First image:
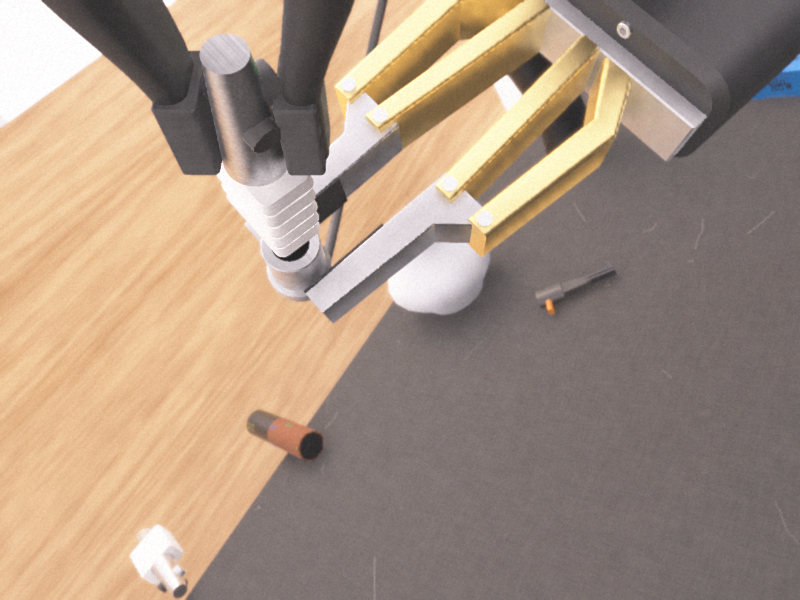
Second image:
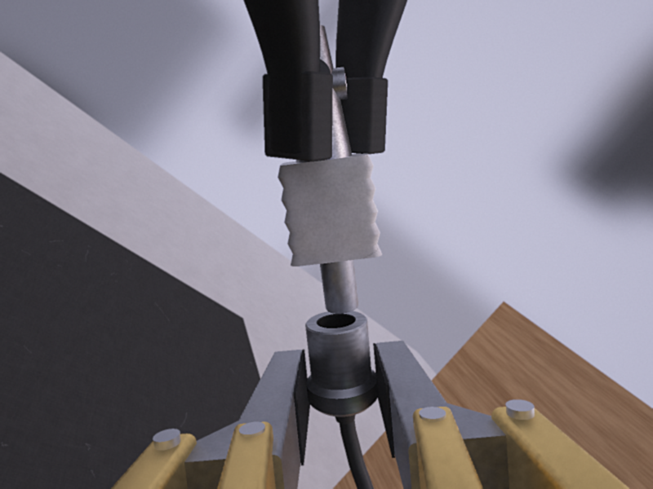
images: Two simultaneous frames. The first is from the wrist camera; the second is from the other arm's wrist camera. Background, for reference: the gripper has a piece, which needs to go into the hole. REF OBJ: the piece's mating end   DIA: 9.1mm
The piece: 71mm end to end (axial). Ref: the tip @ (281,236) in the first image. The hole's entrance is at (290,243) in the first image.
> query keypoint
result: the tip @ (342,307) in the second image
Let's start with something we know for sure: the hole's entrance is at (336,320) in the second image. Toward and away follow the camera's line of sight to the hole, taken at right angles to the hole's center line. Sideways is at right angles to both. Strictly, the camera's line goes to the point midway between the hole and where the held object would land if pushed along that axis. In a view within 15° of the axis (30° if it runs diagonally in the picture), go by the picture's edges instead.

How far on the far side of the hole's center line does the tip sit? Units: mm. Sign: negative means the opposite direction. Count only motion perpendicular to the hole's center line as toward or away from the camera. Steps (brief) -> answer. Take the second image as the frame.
The second image: tip at (342,307), hole at (336,320)
The first image: tip at (281,236), hole at (290,243)
Let g be the gap along the axis, d the offset away from the second image's camera, and s the offset to the right in the second image
s ≈ 2.0 mm
In the second image it looks 3.4 mm out along the axis: 0.93 g + 0.36 d = 3.4
In the first image it looks -1.6 mm across the axis (right is positive): -0.94 d - 0.33 s = -1.6
Solving: g = 3.3 mm, d = 1.0 mm
Final answer: 1.0
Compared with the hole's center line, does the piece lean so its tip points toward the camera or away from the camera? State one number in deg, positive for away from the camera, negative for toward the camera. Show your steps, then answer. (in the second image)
If it were straight, the piece would be seen about 70° from end-on
It's seen about 68° from end-on
Its back end leans 70 - 68 = 2° toward the camera, so its tip points away from the camera
Final answer: 2
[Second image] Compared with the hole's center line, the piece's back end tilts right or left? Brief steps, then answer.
Tip at (342,307)
30 mm back along its center line: (329,199)
If it were straight, that would be at (332,199)
The difference has a component of 3.3 px left
At about 3.84 px/mm, that's 3.3 / 3.84 = 0.9 mm
Its back end leans asin(0.9 / 30) = 2° that way, so its tip points right
Final answer: Left
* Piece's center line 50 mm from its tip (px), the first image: (248,130)
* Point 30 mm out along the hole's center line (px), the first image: (270,192)
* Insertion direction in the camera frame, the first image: [-0.02, 0.31, 0.95]
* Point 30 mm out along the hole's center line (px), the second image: (325,212)
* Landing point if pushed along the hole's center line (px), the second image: (343,318)
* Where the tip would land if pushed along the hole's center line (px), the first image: (283,241)
